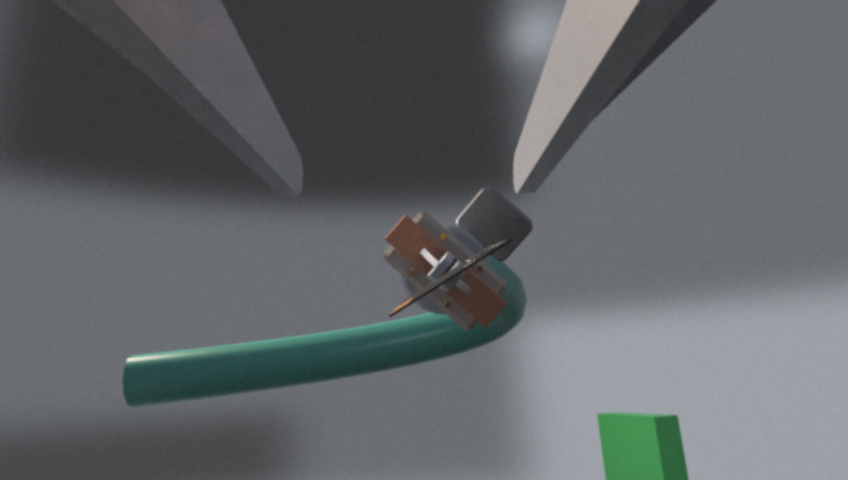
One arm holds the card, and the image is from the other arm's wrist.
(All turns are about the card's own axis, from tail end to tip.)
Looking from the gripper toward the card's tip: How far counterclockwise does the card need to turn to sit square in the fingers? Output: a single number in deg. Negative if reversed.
-17
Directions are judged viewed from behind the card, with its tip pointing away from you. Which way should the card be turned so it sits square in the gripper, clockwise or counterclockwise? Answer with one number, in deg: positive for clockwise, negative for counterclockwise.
17
